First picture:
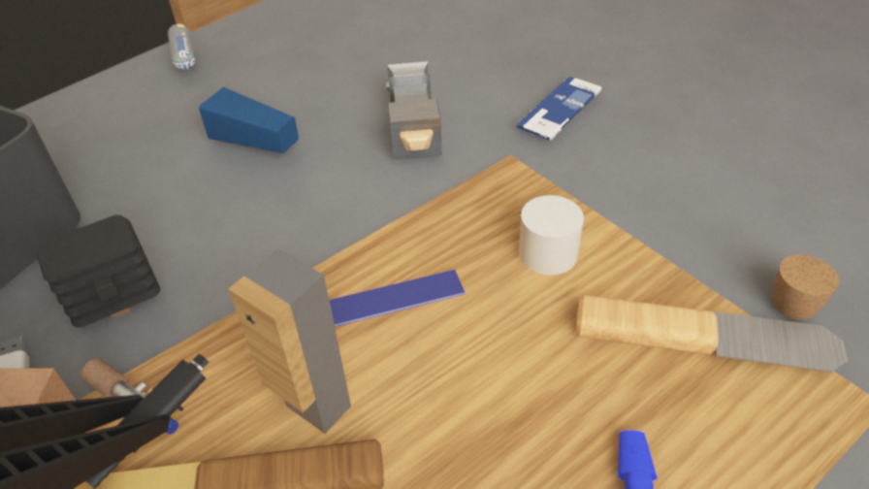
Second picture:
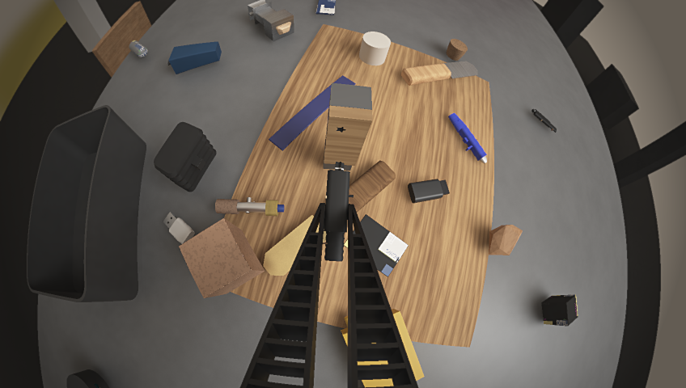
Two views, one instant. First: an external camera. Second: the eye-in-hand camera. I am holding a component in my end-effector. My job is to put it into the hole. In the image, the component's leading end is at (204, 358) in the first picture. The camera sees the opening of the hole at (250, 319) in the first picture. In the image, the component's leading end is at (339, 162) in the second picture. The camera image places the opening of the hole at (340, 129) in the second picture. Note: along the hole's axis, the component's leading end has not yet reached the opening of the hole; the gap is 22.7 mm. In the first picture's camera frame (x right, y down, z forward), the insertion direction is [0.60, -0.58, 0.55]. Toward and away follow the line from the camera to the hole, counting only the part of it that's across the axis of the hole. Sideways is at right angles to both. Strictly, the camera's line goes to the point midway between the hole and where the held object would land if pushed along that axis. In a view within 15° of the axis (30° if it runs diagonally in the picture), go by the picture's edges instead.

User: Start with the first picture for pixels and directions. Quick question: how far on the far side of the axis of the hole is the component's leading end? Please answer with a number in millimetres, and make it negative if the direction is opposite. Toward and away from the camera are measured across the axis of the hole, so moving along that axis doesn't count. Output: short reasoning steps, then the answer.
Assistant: The first picture: tip at (204, 358), hole at (250, 319)
The second picture: tip at (339, 162), hole at (340, 129)
Let g be the gap along the axis, d the offset away from the first picture's camera, and s the offset downward in the first picture
s ≈ -0.1 mm
In the first picture it looks 21.5 mm out along the axis: 0.95 g + 0.33 d = 21.5
In the second picture it looks 0.0 mm across the axis (right is positive): -0.68 d + 0.73 s = 0.0
Solving: g = 22.7 mm, d = -0.1 mm
=> -0.1
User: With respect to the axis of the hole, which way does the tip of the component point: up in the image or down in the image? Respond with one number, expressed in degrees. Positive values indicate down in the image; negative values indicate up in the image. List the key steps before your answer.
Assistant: Tip at (204, 358)
20 mm back along its center line: (164, 399)
If it were straight, that would be at (161, 395)
The difference has a component of 5.2 px down in the image
At about 2.8 px/mm, that's 5.2 / 2.8 = 1.9 mm
Its tail end leans asin(1.9 / 20) = 5° that way, so its tip points up in the image
=> -5
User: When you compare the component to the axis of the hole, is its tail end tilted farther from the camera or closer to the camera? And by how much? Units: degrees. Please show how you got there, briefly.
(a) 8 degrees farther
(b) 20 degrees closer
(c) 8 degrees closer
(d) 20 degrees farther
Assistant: If it were straight, the component would be seen about 75° from end-on
It's seen about 83° from end-on
Its tail end leans 83 - 75 = 8° farther from the camera, so its tip points closer to the camera
=> a
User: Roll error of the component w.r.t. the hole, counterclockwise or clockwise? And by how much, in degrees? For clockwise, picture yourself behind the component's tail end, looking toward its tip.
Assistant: Hard to tell from this view: somewhere between 15 degrees clockwise and 18 degrees counterclockwise. I'd look again from closer, or from another side.
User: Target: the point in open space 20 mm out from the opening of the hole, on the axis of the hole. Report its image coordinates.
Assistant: (210, 353)
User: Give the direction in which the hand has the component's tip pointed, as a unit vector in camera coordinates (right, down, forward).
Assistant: [0.59, -0.68, 0.43]
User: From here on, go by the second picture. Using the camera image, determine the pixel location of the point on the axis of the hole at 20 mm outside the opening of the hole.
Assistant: (339, 158)
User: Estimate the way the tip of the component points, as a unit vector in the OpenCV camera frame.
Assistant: [0.05, -0.99, 0.16]
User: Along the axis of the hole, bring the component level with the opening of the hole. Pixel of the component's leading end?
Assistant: (340, 129)
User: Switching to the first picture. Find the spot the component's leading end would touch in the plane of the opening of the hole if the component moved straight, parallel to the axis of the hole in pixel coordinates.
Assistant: (250, 319)
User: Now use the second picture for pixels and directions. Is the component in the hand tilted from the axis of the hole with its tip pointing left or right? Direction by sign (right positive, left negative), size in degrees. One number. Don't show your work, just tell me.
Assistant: 1
